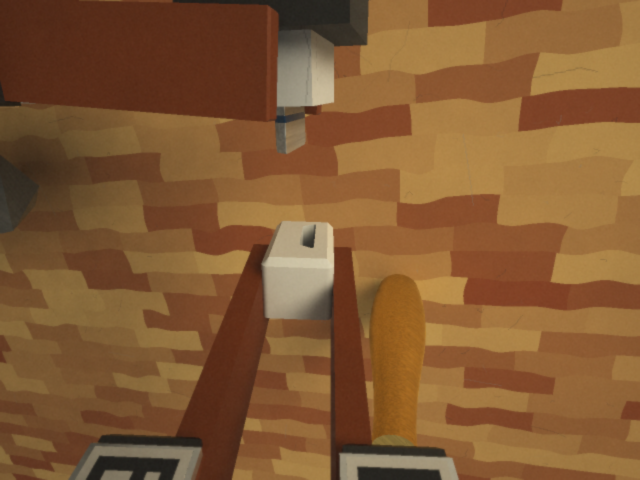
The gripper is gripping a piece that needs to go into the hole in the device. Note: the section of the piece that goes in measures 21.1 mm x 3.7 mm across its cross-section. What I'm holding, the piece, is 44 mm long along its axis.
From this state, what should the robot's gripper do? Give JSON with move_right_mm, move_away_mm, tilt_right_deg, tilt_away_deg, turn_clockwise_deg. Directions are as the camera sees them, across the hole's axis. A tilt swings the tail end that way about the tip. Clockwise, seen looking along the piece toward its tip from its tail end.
{"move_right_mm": 5.4, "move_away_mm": -0.3, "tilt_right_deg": 2, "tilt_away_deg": 1, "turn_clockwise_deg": -10}
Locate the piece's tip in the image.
(291, 148)
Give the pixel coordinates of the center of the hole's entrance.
(308, 234)
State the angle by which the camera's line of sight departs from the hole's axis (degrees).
70°
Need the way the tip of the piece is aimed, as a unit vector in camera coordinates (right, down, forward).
[0.01, 0.93, 0.38]
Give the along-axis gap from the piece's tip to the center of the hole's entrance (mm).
27.0 mm
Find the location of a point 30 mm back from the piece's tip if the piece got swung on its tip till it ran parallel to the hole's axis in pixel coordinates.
(291, 33)
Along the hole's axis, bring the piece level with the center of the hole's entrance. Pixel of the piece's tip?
(291, 234)
